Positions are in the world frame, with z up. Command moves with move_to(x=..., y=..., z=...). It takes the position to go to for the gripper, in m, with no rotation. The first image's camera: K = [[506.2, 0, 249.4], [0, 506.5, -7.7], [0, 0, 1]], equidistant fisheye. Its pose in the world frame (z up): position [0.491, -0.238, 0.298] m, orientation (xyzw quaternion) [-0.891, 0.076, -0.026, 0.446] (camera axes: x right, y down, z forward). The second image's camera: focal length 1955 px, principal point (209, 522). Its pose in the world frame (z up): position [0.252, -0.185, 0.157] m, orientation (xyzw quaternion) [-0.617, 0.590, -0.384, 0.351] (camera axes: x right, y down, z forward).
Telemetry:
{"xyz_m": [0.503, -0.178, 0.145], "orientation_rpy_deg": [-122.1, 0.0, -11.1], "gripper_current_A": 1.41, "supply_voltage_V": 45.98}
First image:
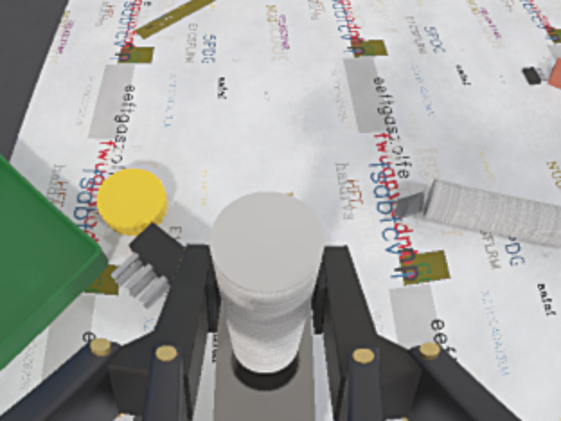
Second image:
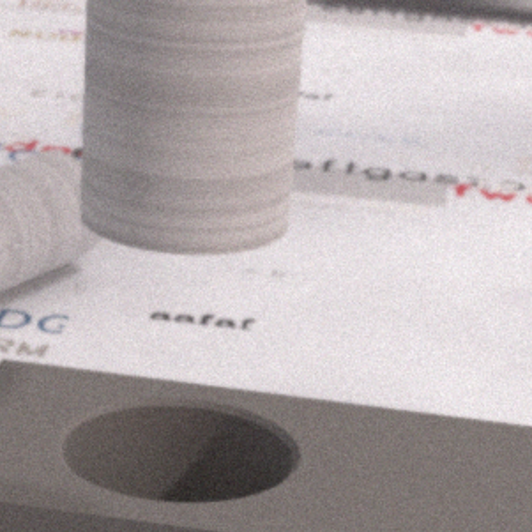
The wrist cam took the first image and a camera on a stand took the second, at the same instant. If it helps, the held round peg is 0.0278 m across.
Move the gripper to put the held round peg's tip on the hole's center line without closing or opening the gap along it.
move_to(x=0.503, y=-0.179, z=0.145)
